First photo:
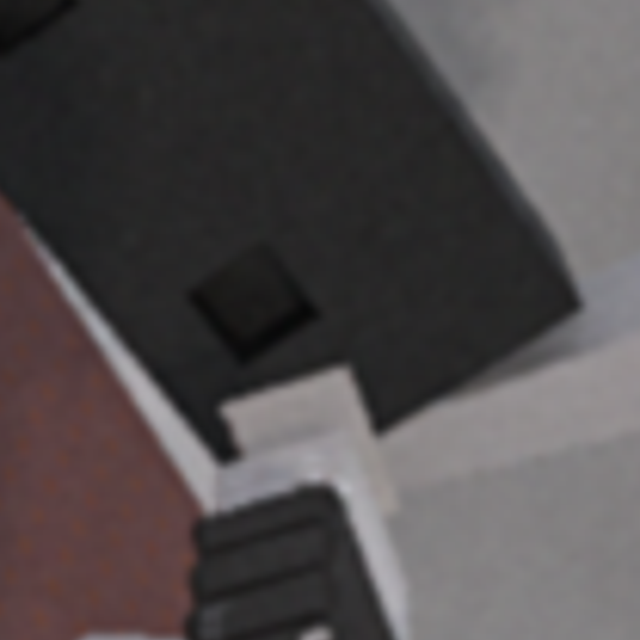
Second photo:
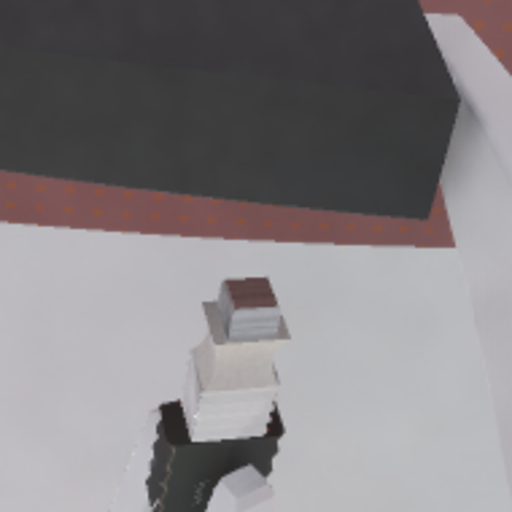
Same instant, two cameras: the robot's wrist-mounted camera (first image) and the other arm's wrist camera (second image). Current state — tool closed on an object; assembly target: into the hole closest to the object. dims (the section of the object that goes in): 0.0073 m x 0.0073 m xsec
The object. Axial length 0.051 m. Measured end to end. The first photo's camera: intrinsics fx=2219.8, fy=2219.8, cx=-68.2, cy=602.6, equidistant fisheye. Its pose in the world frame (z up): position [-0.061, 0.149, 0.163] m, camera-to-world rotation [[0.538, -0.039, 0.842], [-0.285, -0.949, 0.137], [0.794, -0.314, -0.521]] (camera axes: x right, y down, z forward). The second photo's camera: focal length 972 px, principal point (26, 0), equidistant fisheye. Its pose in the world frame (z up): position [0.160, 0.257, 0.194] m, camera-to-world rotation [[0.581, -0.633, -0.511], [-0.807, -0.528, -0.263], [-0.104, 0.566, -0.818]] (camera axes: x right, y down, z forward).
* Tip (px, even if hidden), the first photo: (311, 421)
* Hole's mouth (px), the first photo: (252, 306)
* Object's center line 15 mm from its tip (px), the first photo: (312, 525)
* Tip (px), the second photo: (252, 292)
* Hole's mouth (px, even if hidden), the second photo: (281, 113)
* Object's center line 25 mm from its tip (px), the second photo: (225, 406)
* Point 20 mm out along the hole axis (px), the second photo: (258, 235)
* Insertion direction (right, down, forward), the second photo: [0.04, -0.92, -0.39]
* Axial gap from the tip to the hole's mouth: 27 mm
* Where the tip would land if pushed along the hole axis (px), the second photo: (284, 129)
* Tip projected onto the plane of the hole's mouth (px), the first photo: (296, 281)
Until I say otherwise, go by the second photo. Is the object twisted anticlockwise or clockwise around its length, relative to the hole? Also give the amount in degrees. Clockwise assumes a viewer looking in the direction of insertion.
15° clockwise
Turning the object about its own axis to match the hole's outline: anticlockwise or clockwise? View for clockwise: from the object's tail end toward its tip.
Anticlockwise
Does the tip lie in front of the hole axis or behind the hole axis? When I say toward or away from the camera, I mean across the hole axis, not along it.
In front
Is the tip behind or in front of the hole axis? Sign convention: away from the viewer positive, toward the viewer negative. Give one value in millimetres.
-4
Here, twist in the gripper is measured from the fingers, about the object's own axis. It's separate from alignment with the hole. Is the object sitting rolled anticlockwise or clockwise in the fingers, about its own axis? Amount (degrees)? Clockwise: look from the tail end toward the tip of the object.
24° anticlockwise
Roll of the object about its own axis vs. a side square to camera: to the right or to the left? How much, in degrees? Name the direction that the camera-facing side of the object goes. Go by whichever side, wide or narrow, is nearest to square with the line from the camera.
22° right
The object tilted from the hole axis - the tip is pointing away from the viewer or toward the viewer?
Toward
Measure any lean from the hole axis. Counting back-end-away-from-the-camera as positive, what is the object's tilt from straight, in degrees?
3 degrees
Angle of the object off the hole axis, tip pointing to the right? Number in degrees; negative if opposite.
0
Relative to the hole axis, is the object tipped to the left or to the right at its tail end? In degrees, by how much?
0°
